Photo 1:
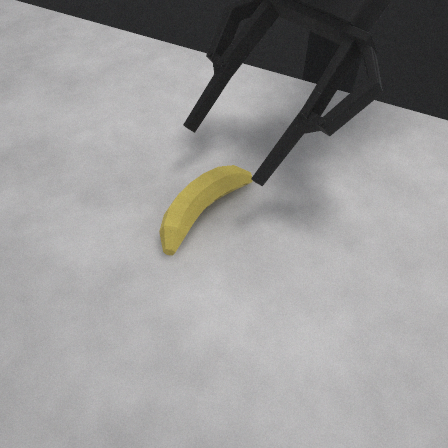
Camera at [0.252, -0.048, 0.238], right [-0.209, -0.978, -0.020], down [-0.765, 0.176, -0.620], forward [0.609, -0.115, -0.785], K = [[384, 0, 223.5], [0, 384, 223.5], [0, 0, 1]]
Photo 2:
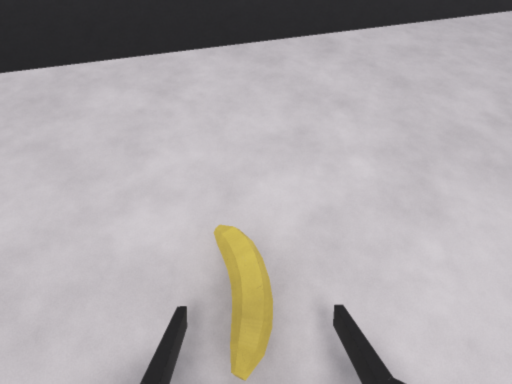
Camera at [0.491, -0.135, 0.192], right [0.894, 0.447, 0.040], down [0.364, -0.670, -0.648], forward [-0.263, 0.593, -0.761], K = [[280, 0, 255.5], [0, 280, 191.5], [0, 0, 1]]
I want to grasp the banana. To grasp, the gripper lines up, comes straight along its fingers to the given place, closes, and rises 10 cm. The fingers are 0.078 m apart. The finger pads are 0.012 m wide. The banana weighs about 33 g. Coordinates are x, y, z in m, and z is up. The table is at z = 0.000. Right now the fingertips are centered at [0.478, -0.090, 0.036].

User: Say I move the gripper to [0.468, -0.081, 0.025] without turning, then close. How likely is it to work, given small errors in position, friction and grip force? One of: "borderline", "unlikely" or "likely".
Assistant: borderline

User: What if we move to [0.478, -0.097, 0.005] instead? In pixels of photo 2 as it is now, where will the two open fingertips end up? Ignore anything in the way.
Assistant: [187, 343] and [317, 341]

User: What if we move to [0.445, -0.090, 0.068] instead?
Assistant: [118, 261] and [283, 261]

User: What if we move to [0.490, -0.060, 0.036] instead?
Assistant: [235, 277] and [367, 276]
